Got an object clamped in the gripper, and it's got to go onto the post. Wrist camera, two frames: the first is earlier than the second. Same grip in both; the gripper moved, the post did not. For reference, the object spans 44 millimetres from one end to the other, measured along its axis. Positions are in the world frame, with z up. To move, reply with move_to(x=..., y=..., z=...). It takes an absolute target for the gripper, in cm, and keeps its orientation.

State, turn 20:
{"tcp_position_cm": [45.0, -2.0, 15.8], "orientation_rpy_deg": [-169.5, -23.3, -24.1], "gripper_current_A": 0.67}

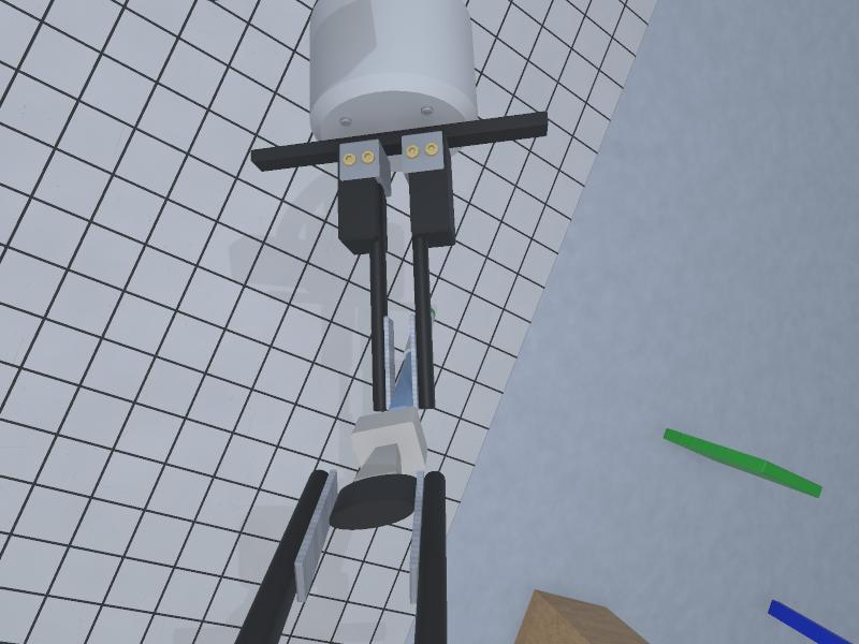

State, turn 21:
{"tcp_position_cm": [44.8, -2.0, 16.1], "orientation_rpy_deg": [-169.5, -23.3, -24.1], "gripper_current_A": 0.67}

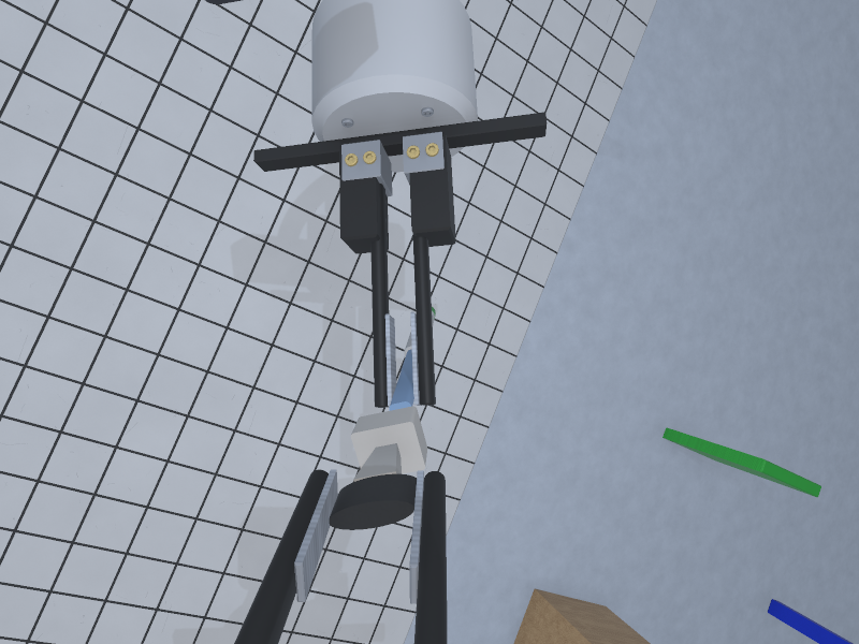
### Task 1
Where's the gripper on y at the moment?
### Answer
-2.0 cm

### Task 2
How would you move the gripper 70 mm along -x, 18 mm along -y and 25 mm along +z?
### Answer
move_to(x=37.8, y=-3.8, z=18.6)
